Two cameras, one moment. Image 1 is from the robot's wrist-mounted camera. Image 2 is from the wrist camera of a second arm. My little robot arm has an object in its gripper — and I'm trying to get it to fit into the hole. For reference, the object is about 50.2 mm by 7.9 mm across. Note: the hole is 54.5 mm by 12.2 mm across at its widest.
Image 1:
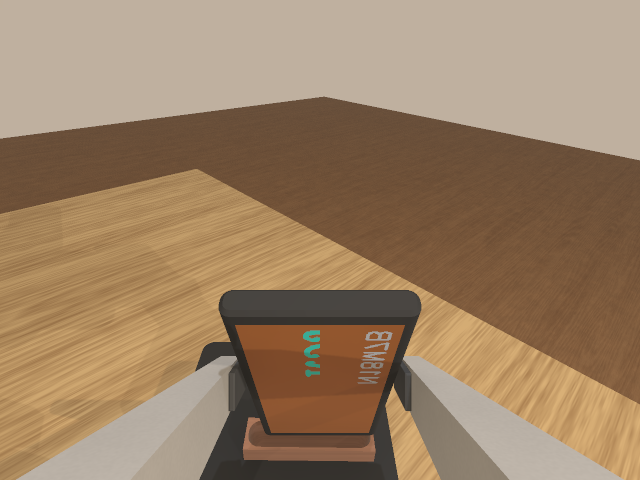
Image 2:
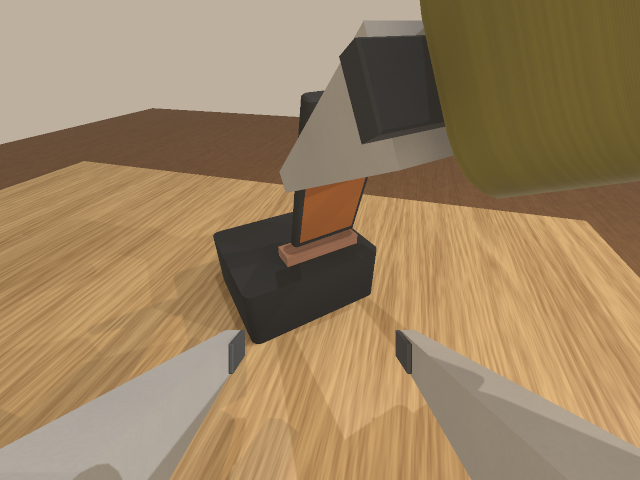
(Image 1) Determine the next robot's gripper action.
Swing the object's back end 17° further from the camera, pivoting on its tip. Shift the object 0.004 m to the left and 0.002 m nearer to the camera. Then guide it straight in.
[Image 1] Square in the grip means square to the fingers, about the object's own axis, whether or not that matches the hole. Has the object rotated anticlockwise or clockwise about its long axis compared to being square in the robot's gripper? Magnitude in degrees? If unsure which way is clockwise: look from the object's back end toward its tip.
0°
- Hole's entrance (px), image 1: (309,433)
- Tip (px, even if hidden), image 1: (319,426)
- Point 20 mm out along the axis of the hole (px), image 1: (310,405)
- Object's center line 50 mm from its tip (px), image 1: (319,383)
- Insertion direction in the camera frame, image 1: [-0.03, 0.86, 0.50]
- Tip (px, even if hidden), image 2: (322,234)
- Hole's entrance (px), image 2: (319,240)
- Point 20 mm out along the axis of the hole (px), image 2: (318,216)
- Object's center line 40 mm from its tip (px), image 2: (331,192)
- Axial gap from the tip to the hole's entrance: 0.002 m
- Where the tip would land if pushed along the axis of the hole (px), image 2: (322,237)
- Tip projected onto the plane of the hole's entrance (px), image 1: (319,429)
